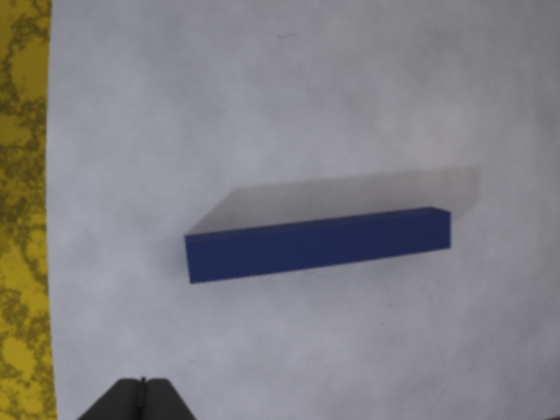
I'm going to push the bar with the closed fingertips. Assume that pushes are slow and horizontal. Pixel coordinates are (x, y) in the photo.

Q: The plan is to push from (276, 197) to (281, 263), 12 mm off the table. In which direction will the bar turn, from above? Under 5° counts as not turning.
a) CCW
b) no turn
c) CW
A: a
